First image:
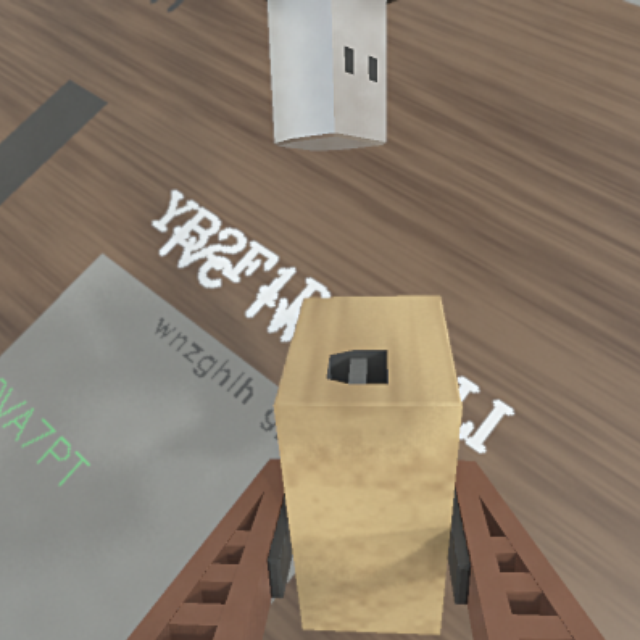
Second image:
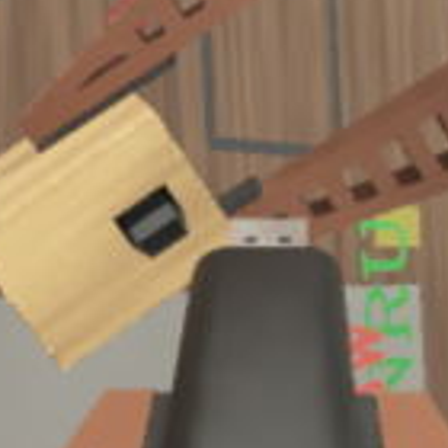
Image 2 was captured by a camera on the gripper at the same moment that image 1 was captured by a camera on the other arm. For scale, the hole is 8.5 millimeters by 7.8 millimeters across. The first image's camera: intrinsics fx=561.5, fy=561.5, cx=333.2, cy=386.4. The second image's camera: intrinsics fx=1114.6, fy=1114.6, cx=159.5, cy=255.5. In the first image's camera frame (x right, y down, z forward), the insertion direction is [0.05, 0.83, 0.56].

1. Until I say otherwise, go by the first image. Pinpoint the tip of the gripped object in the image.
(327, 145)

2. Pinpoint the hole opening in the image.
(357, 366)

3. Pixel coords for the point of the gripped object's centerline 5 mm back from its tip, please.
(325, 81)

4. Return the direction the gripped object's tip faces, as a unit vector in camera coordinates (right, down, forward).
[0.03, 0.96, 0.28]

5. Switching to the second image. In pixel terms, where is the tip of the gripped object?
(268, 249)

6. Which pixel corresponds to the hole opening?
(154, 224)

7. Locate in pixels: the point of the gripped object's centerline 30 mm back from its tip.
(264, 397)

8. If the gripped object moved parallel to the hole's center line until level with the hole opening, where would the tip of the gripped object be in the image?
(216, 195)

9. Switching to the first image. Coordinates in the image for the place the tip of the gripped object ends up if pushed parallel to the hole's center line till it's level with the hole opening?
(340, 406)

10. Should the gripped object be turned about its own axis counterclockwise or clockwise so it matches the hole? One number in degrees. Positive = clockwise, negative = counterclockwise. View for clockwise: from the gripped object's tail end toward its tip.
-31

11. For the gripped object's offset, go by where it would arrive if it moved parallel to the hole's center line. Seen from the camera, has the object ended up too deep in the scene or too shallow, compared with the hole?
Too shallow

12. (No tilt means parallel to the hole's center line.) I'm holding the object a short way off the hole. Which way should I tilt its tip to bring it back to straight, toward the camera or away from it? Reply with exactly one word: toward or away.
away

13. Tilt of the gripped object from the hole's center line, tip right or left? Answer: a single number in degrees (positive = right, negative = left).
-1

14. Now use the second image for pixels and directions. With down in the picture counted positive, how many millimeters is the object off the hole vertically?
-3.6 mm
